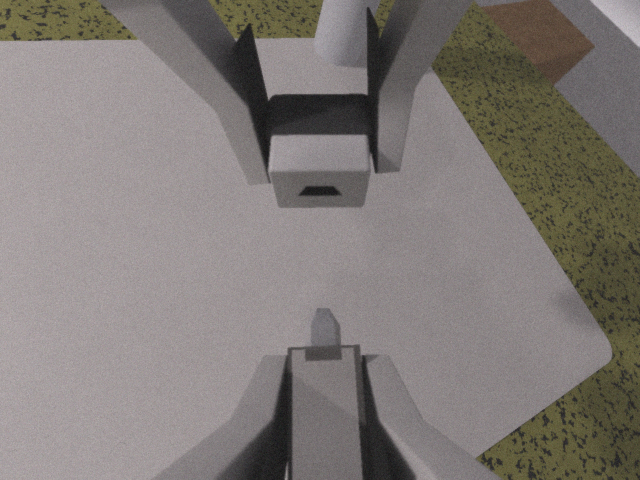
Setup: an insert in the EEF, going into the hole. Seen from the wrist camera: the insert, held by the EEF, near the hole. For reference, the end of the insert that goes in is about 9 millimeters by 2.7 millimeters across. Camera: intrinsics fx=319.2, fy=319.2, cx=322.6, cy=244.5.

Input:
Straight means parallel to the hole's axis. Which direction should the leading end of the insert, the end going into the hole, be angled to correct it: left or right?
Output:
right
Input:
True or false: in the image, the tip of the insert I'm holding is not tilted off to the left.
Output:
False
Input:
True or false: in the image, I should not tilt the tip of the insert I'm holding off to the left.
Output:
True
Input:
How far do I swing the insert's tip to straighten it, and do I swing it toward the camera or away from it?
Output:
5.3°, away from the camera
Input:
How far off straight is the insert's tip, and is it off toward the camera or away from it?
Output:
5.3°, toward the camera
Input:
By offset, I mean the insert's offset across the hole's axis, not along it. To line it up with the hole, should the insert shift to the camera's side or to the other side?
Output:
the camera's side
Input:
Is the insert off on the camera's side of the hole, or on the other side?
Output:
the other side
